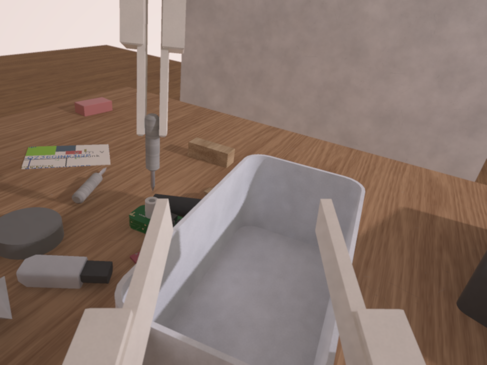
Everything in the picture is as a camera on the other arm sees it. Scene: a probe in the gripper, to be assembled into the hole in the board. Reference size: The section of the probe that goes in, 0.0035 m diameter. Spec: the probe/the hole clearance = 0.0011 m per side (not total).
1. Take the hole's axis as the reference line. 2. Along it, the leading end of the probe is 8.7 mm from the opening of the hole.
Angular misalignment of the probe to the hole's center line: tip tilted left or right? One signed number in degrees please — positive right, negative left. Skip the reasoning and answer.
0
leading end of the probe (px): (152, 191)
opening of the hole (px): (151, 200)
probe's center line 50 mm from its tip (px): (152, 134)
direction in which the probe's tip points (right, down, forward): [-0.12, 0.87, 0.48]
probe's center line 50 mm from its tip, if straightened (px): (152, 134)
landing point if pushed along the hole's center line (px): (152, 200)
